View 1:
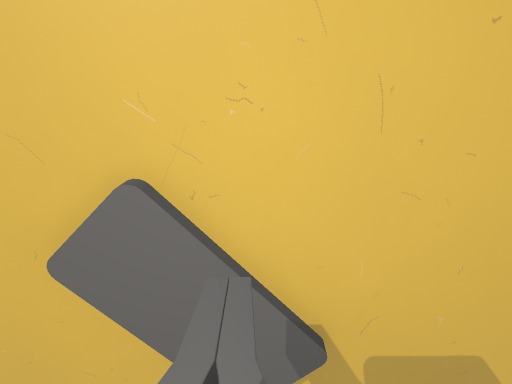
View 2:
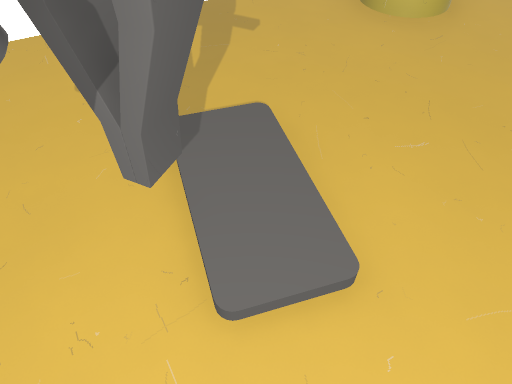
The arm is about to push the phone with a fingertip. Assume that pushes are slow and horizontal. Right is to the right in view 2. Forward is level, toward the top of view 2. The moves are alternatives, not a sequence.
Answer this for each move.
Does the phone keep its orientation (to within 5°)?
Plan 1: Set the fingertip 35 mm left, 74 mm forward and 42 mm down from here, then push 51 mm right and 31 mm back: No
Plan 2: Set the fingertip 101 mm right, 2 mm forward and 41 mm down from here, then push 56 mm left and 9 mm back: No
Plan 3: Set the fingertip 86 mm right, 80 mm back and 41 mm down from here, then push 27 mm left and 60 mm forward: Yes
